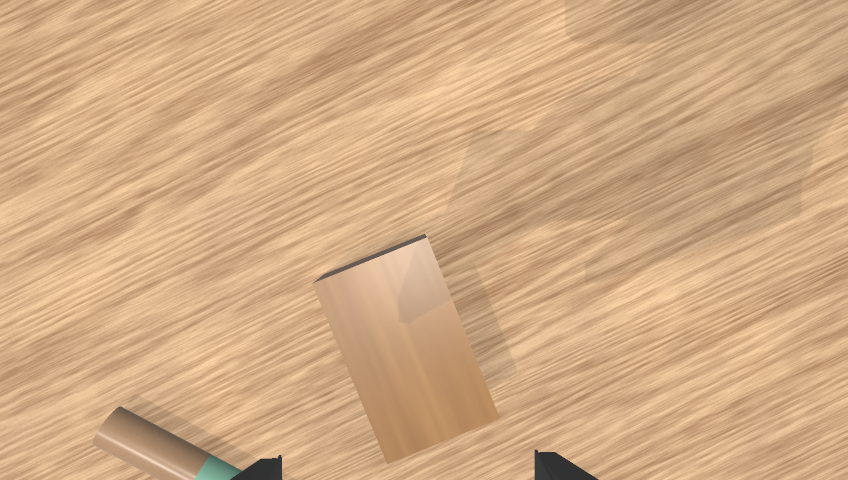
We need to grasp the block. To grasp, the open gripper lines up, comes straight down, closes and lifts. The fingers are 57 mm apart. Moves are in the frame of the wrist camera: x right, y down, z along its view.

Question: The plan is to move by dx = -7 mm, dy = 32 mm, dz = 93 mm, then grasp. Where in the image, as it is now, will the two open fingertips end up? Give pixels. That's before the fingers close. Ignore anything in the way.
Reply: [323, 459] and [471, 456]

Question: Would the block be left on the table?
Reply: Yes
